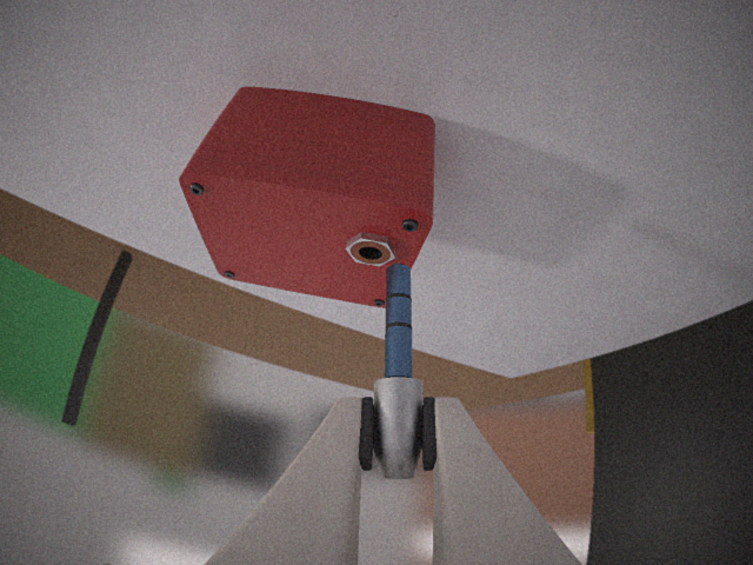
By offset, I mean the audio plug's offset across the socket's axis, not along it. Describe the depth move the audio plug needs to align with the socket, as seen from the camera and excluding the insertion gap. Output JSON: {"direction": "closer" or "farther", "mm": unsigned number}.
{"direction": "farther", "mm": 3}
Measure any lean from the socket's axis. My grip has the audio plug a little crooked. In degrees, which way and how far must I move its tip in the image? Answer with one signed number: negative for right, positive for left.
-5°
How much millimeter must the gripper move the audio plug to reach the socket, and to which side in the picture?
8 mm to the left
